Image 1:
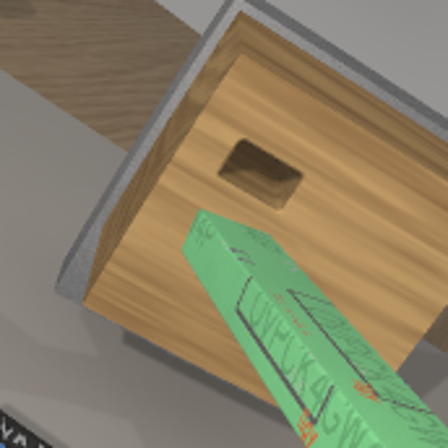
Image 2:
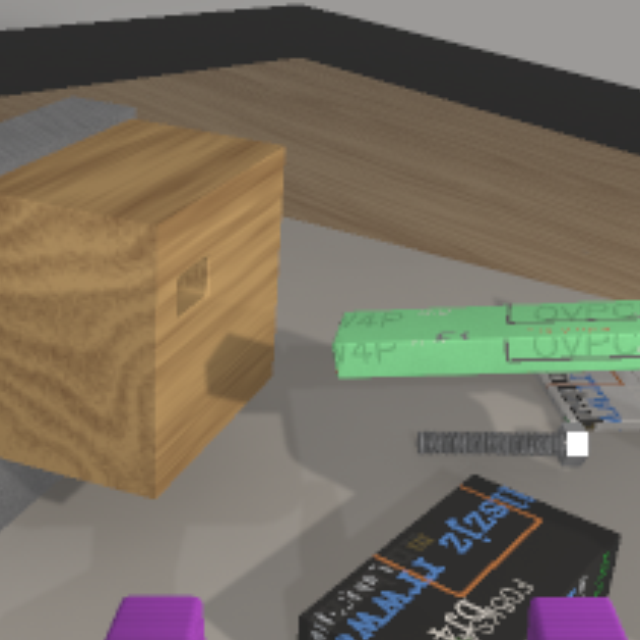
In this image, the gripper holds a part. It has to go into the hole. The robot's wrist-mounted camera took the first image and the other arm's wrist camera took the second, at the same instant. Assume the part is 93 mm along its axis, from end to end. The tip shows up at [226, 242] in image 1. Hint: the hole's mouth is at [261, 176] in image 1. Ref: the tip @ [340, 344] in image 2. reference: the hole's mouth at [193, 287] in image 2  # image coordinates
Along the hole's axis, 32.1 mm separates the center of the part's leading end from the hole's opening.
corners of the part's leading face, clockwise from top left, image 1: [198, 207], [271, 234], [252, 276], [179, 251]
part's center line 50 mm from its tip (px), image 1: [335, 384]
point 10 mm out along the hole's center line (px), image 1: [262, 197]
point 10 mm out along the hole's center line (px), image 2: [241, 297]
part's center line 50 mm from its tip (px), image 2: [625, 334]
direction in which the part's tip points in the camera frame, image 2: [-0.98, 0.03, 0.21]
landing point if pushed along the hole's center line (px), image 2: [179, 308]
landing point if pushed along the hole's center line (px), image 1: [226, 169]

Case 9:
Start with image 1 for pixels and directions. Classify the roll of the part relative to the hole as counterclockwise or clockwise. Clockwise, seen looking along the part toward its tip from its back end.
counterclockwise

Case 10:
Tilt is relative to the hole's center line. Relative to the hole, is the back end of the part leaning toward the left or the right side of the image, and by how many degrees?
Toward the right side, 14 degrees

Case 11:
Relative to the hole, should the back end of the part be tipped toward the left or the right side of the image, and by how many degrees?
Toward the left side, 14 degrees

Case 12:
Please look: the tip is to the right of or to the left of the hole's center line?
left

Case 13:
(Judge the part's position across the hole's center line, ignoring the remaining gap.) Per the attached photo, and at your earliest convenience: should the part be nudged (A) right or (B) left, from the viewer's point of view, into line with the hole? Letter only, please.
A

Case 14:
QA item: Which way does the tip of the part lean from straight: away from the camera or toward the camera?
The tip leans 5° away from the camera.

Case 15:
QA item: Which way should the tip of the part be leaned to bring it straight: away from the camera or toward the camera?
The tip should be leaned 5° toward the camera.

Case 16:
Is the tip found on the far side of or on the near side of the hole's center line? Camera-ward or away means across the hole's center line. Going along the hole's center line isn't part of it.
near side

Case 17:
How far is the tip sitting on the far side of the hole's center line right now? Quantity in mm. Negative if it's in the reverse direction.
-2
